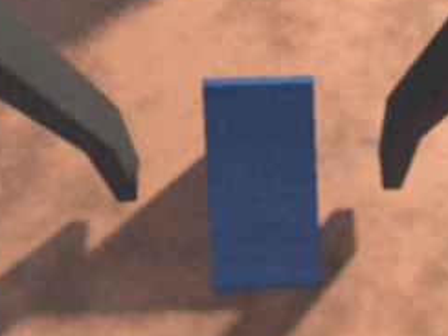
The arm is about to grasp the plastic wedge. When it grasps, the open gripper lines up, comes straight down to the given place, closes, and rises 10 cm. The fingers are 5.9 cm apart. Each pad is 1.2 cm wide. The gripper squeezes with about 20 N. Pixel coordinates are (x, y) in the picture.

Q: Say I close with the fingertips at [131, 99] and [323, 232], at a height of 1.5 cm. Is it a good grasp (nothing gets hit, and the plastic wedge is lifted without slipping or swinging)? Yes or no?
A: No
